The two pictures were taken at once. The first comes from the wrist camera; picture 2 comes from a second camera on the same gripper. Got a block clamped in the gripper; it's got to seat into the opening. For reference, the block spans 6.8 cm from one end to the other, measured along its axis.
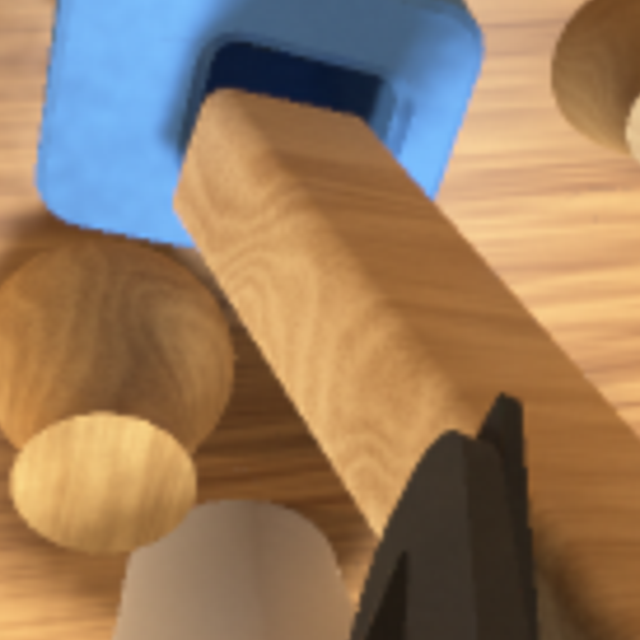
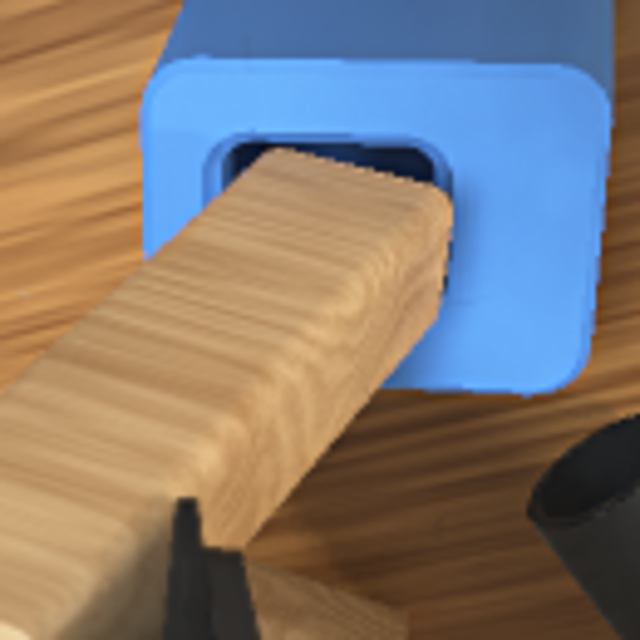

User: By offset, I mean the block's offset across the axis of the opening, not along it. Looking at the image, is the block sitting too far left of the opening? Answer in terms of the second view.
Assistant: No
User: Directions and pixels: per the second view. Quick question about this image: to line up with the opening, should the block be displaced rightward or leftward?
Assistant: It should be displaced leftward.
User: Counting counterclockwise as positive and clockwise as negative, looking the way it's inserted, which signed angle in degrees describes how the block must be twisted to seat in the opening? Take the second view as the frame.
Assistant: 5°
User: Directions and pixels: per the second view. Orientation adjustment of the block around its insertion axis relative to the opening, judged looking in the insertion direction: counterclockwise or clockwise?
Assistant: counterclockwise
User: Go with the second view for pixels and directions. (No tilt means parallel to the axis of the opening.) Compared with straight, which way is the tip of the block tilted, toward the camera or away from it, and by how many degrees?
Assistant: Toward the camera, 3°
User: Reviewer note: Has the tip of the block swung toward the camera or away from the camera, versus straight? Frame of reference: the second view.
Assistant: The tip has swung 3° toward the camera.
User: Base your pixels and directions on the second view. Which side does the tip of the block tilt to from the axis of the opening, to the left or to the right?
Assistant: Right
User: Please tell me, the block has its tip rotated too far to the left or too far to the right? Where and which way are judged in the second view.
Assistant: Too far to the right.
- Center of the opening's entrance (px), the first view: (295, 135)
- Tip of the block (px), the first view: (271, 167)
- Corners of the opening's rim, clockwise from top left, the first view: (217, 40), (406, 88), (364, 219), (185, 181)
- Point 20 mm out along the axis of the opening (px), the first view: (318, 238)
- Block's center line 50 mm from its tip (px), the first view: (541, 529)
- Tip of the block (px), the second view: (347, 239)
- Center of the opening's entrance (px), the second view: (324, 228)
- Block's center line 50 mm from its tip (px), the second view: (56, 540)
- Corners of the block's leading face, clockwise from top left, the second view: (259, 142), (457, 190), (435, 336), (246, 284)
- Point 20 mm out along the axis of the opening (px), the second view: (298, 337)
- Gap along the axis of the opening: 5 mm
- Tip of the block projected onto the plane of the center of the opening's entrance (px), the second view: (353, 213)
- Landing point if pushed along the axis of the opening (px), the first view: (267, 143)
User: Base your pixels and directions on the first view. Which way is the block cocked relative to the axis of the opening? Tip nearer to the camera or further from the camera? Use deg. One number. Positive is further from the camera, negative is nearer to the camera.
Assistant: -7
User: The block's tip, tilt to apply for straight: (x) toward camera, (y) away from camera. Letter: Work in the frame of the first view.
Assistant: y
